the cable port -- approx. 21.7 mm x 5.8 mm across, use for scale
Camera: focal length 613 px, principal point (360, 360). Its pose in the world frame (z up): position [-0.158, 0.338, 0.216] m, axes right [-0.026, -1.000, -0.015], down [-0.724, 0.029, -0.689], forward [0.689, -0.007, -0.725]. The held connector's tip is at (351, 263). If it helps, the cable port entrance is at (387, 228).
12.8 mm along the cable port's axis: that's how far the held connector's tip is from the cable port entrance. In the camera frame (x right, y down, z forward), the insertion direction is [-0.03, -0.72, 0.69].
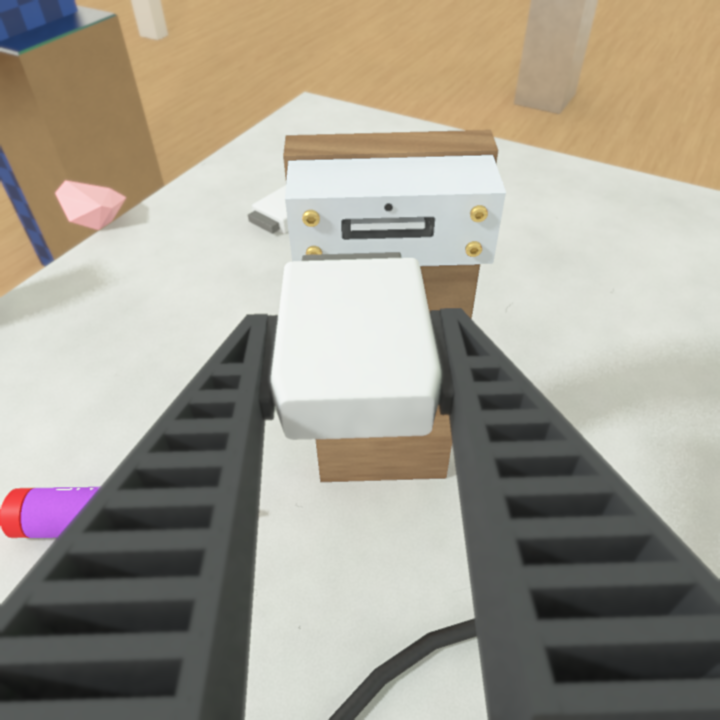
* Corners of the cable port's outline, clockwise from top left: (340, 218), (435, 216), (433, 237), (341, 239)
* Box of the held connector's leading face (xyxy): [301, 251, 401, 275]
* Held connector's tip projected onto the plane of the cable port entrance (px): (350, 229)

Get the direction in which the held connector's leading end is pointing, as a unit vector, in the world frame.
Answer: [0.99, 0.01, -0.11]

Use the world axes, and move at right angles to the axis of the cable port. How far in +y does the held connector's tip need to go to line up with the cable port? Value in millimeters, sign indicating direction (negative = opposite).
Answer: -9

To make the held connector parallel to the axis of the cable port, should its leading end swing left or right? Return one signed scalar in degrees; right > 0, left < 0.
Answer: 1

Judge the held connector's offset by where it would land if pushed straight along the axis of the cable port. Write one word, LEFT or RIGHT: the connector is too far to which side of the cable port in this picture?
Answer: LEFT

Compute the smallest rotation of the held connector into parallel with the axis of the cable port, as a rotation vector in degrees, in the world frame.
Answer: [0, -6, 0]

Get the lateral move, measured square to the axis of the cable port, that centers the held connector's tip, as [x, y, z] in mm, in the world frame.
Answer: [0.0, -8.6, 0.1]

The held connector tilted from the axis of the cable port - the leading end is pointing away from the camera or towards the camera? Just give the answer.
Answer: Away

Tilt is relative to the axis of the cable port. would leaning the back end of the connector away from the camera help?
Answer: yes

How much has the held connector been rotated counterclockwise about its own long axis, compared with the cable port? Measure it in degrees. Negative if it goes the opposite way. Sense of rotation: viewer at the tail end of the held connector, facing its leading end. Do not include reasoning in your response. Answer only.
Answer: 0
